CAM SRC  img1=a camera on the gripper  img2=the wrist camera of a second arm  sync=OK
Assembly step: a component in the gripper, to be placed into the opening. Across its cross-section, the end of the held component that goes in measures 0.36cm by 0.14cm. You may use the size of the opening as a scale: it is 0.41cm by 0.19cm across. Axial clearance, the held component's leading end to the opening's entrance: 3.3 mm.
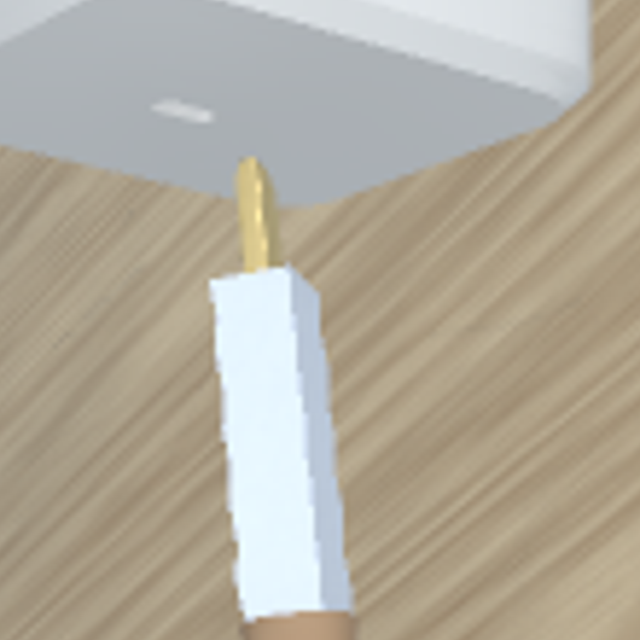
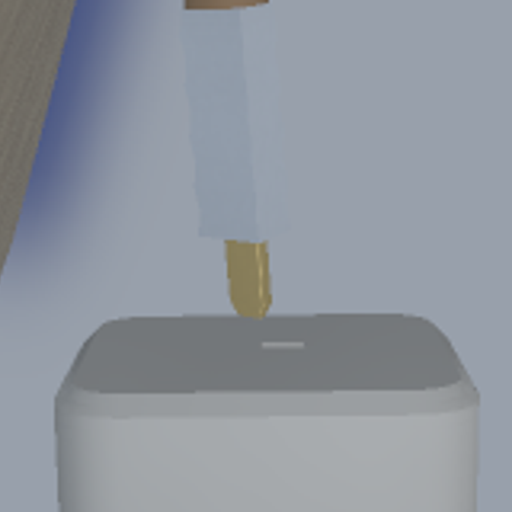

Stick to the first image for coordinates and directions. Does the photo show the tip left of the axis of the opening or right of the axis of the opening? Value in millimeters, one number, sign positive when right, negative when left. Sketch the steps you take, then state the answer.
Tip at [253, 165], opening at [187, 112]
Gap along the axis ≈ 3.3 mm
Pushed straight in, it lands at [255, 109]
Its miss has a component of 67.7 px right
Scale that way ≈ 17.74 px/mm
Offset = 67.7 / 17.74 = 3.8 mm
=> 3.8

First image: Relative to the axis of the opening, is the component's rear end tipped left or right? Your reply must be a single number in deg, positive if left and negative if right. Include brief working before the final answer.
Tip at [253, 165]
20 mm back along its center line: [288, 514]
If it were straight, that would be at [245, 519]
The difference has a component of 42.2 px right
At about 18.62 px/mm, that's 42.2 / 18.62 = 2.3 mm
Its rear end leans asin(2.3 / 20) = 7° that way, so its tip points left
=> -7

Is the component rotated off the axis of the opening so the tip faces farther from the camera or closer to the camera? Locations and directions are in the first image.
farther

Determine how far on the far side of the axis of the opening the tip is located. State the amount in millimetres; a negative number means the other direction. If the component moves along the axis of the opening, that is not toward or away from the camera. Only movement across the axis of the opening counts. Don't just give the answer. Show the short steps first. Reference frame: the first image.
The first image: tip at [253, 165], opening at [187, 112]
The second image: tip at [251, 315], opening at [283, 344]
Let g be the gap along the axis, d the offset away from the first image's camera, and s the offset to the right in the first image
s ≈ 3.8 mm
In the first image it looks 2.8 mm out along the axis: 0.95 g + 0.32 d = 2.8
In the second image it looks -2.7 mm across the axis (right is positive): -0.59 d - 0.81 s = -2.7
Solving: g = 3.2 mm, d = -0.6 mm
=> -0.6

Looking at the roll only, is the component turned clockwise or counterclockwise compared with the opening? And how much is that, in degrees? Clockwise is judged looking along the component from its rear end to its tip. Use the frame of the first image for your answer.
Unclear from this view: somewhere between 62 deg clockwise and 32 deg clockwise. A closer look or another angle would help.
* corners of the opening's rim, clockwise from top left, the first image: [147, 108], [166, 100], [226, 115], [206, 123]
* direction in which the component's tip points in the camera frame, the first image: [-0.09, -0.95, 0.30]
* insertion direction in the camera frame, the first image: [0.02, -0.97, 0.26]
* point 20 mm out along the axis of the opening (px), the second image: [281, 113]
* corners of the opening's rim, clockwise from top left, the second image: [260, 342], [306, 341], [307, 346], [260, 347]
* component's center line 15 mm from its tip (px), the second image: [237, 141]
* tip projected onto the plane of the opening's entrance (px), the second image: [252, 352]

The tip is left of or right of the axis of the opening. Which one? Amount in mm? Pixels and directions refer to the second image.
2.7 mm left

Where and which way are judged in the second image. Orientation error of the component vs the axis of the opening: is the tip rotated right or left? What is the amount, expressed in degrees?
4 deg right

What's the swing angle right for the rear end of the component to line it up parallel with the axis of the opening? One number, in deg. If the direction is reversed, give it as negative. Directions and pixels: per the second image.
4
